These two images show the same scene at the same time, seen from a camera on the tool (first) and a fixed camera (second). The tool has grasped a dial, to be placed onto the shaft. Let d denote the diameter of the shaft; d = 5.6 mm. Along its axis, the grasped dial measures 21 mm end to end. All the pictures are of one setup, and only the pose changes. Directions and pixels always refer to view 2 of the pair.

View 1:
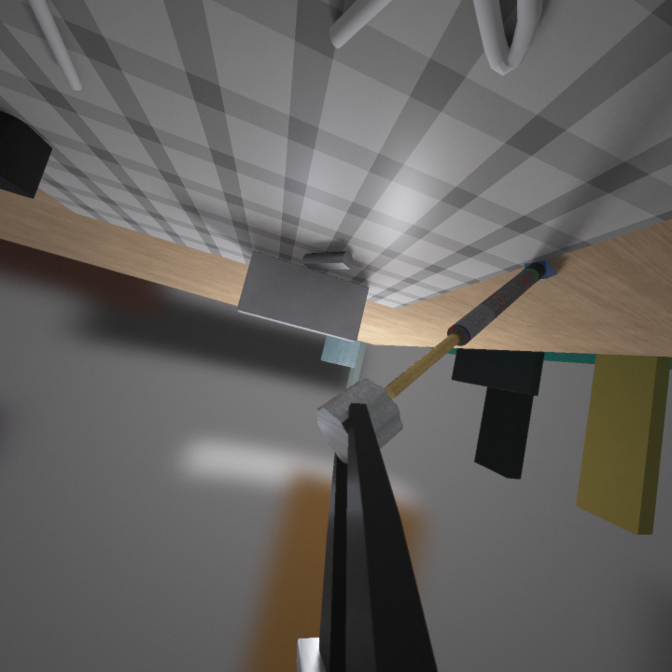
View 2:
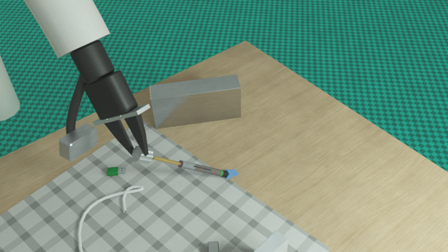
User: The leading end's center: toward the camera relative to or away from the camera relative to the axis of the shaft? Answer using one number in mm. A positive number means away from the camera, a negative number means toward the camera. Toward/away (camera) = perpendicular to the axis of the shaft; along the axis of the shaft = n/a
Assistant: 0.3
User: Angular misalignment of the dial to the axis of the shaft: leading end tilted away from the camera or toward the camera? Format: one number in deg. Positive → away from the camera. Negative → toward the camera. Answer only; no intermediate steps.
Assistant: 0
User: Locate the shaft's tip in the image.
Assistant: (152, 157)

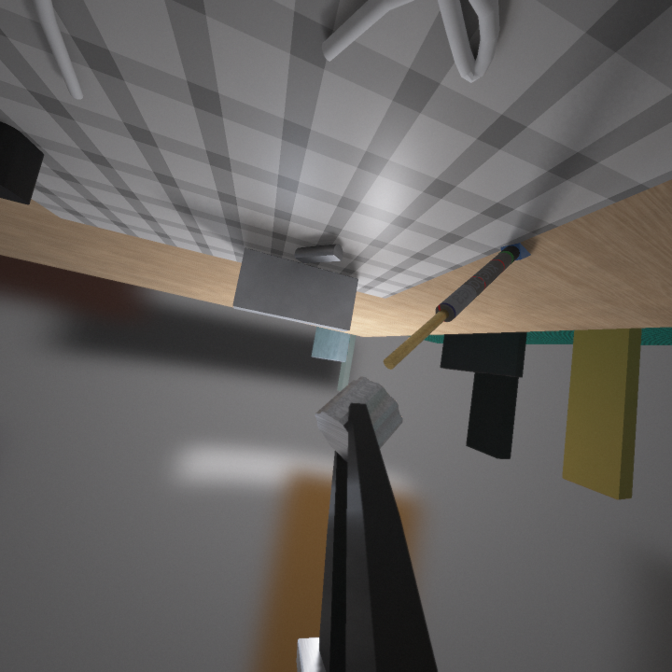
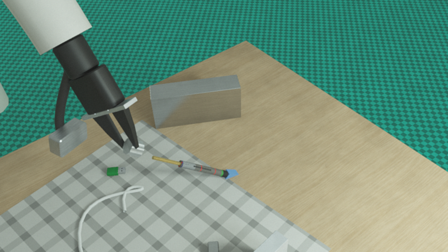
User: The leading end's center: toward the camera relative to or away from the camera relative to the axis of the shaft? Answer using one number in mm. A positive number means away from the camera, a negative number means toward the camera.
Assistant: 6.6
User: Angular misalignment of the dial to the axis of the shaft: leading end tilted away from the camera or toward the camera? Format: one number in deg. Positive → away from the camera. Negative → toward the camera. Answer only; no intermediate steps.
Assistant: 0
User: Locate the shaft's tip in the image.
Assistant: (152, 157)

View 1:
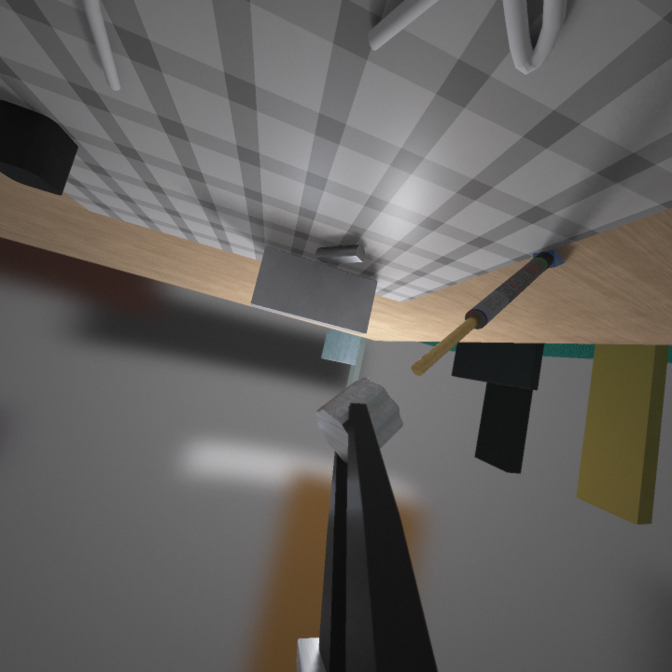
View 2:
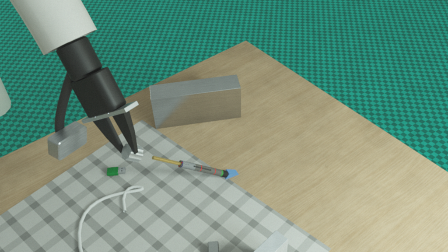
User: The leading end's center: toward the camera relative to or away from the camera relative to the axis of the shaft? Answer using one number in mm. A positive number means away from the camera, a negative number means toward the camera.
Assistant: 0.0
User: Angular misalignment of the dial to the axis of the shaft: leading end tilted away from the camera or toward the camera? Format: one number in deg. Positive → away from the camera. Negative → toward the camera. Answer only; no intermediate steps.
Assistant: 0
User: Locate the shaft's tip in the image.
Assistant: (152, 157)
